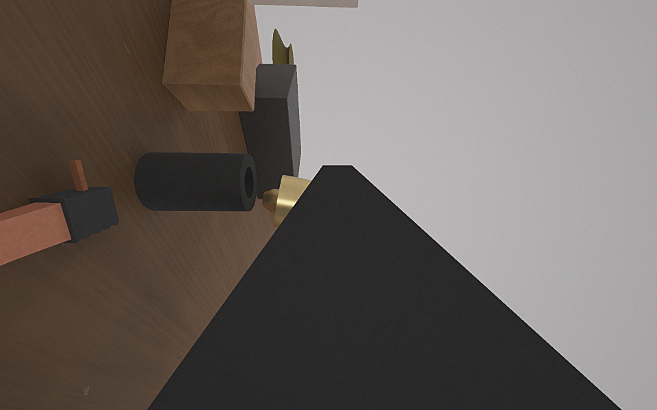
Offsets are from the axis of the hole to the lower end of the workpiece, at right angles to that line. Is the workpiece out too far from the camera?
Yes
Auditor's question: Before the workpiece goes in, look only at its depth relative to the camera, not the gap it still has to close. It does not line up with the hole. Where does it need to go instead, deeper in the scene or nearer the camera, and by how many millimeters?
Nearer the camera, 11.0 mm
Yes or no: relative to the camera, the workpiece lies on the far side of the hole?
Yes
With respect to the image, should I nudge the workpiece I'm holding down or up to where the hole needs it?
up
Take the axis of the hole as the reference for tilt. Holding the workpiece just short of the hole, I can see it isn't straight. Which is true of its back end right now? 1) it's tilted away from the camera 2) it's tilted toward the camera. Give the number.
1
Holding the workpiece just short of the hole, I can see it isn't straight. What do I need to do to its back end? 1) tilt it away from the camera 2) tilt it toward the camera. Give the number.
2
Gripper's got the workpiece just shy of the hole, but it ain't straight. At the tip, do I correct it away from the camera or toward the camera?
Away
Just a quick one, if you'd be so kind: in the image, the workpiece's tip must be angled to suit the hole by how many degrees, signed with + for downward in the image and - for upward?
+9.7°
